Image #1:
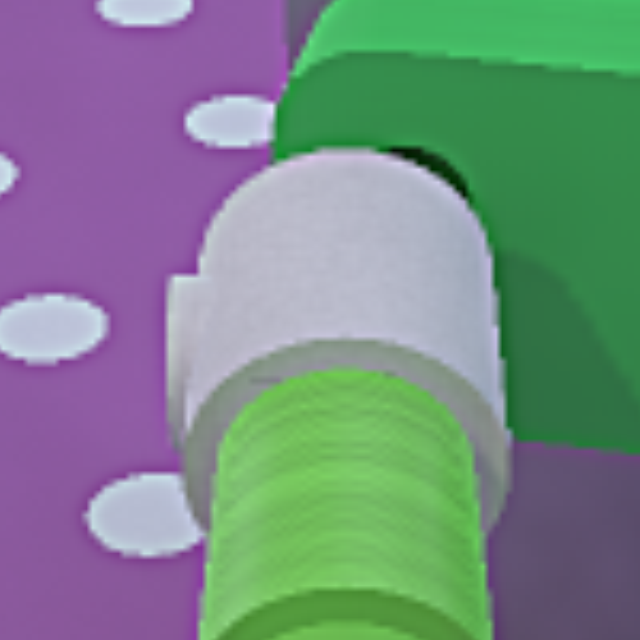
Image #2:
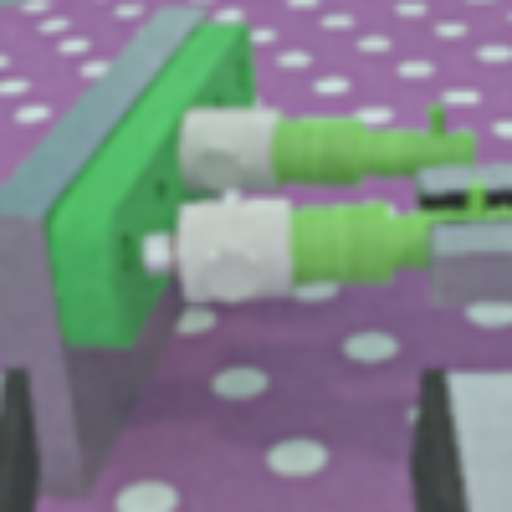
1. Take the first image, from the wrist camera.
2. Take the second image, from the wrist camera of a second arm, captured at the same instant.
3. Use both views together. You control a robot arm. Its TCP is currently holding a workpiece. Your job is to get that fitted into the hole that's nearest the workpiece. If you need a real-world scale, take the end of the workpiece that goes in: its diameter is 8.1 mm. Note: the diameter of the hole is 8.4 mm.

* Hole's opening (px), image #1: (411, 199)
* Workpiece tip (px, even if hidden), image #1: (345, 220)
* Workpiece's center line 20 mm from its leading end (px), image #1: (345, 390)
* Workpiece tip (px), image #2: (148, 255)
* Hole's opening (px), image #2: (125, 252)
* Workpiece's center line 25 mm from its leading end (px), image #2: (273, 248)
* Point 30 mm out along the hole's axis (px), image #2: (269, 257)
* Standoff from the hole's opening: 6.0 mm
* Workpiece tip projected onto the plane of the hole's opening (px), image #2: (119, 254)
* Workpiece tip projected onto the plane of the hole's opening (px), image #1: (362, 176)
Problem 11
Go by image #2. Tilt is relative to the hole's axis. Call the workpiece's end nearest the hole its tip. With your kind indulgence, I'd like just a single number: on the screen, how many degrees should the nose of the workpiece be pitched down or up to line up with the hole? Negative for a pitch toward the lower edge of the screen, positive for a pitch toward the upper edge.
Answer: +5.0°
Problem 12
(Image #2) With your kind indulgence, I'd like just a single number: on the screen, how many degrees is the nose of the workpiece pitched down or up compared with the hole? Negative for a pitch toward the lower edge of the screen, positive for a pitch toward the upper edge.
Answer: -5.0°
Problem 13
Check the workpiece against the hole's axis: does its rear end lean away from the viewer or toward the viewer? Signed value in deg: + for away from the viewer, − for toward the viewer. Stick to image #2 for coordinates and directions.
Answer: 10.3
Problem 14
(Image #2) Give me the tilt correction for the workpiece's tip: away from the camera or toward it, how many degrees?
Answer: Away from the camera, 10.3°
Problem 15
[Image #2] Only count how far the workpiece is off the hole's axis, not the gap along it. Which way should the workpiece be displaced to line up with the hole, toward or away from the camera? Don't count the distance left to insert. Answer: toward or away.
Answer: away
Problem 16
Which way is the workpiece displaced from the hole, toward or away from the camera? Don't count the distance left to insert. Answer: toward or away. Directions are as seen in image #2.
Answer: toward
